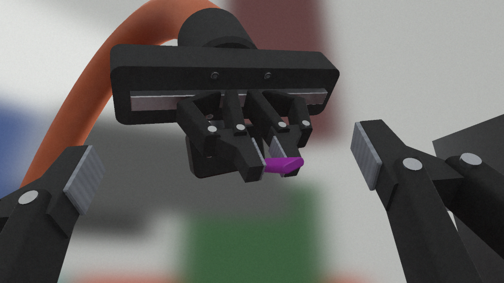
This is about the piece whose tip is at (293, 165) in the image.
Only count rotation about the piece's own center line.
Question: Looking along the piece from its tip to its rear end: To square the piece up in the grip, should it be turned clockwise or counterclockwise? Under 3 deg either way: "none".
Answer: clockwise

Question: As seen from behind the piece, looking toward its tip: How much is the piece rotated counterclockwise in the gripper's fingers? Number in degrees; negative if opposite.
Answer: -19

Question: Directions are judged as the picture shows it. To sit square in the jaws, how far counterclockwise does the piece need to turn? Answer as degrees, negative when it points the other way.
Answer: -19
